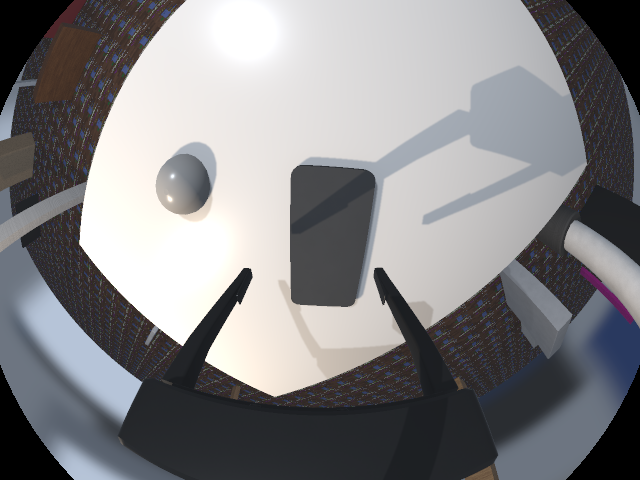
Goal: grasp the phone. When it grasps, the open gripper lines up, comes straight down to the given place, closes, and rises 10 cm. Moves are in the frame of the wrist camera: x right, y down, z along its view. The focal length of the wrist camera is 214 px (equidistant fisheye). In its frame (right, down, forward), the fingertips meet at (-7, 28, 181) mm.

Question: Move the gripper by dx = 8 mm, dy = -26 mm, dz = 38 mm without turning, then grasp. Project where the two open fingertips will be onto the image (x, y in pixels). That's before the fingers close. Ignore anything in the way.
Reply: (270, 242) and (372, 241)

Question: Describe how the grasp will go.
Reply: It's held firmly, and lifts cleanly.

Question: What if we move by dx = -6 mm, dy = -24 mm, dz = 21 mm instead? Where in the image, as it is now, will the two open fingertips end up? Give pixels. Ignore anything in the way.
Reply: (252, 244) and (362, 243)

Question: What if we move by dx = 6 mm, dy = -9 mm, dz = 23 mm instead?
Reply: (265, 260) and (374, 259)
